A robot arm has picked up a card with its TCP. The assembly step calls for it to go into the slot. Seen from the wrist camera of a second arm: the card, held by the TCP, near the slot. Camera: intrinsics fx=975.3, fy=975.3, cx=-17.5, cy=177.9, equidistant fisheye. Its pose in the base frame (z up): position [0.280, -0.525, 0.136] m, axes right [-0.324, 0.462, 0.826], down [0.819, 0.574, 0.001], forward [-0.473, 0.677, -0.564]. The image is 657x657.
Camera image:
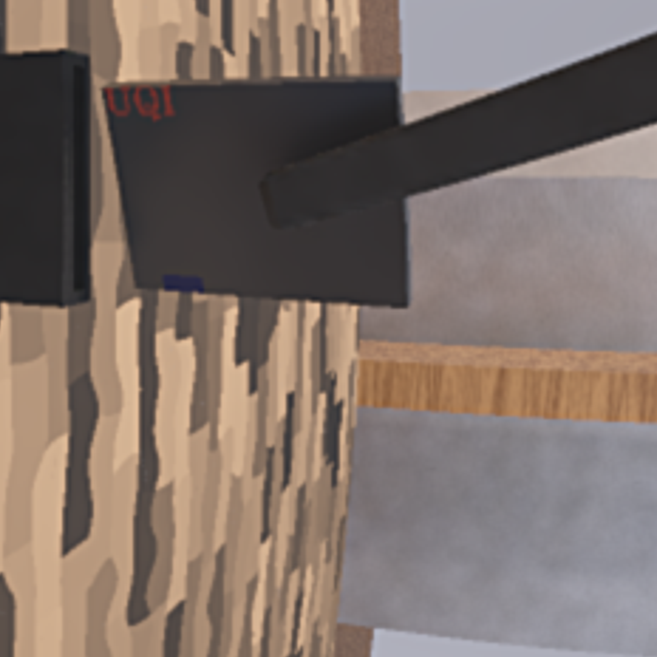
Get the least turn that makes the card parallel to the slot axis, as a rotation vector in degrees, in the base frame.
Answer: [-1, -2, 0]
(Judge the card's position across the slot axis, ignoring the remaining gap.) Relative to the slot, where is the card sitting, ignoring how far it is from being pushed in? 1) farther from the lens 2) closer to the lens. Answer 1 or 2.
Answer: 1
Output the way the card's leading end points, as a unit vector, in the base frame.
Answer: [-0.03, 0.01, -1.00]
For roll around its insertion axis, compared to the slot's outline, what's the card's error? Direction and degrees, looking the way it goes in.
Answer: Counterclockwise 22°
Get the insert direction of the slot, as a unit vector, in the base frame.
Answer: [0.00, 0.00, -1.00]
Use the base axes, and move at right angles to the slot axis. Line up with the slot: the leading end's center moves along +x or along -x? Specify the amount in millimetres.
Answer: 1.5 mm +x
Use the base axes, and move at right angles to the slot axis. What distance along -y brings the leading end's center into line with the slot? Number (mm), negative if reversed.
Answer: +4.0
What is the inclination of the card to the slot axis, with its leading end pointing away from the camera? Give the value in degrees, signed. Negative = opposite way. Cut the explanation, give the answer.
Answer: +1
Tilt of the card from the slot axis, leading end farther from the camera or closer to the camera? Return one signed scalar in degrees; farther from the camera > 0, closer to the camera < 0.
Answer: +1
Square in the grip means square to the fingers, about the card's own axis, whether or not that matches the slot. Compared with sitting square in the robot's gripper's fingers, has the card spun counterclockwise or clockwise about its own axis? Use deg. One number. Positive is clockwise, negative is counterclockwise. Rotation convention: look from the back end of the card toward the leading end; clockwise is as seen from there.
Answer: -20
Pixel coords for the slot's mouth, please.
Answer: (79, 178)
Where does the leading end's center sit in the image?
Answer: (121, 188)
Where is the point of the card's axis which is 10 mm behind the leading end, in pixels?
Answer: (204, 190)
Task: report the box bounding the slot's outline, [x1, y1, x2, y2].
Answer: [73, 65, 85, 291]
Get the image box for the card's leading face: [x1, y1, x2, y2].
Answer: [99, 82, 141, 288]
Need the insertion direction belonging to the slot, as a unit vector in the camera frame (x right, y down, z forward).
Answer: [-0.83, 0.00, 0.56]
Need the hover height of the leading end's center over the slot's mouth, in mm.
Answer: 3.1
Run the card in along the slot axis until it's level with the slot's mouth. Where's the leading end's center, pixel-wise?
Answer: (97, 188)
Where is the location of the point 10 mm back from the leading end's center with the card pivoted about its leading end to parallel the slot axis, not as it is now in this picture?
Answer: (205, 188)
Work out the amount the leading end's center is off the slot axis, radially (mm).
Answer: 4.3
